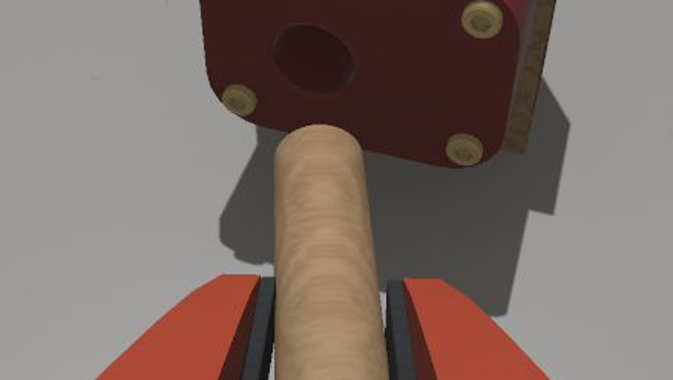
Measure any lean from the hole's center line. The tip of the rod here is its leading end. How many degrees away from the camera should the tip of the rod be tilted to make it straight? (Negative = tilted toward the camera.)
-14.4°

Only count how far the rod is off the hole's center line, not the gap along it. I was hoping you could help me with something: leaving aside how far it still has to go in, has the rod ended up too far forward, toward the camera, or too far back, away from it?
back

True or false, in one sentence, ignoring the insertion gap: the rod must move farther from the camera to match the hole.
False, it must not move farther from the camera.

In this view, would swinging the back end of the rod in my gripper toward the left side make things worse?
No

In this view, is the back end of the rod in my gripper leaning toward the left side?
No

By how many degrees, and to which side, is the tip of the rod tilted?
16.2° to the left

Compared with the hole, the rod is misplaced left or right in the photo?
Right

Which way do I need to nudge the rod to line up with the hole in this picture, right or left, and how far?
Left, 7 mm

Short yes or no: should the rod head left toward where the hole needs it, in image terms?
Yes
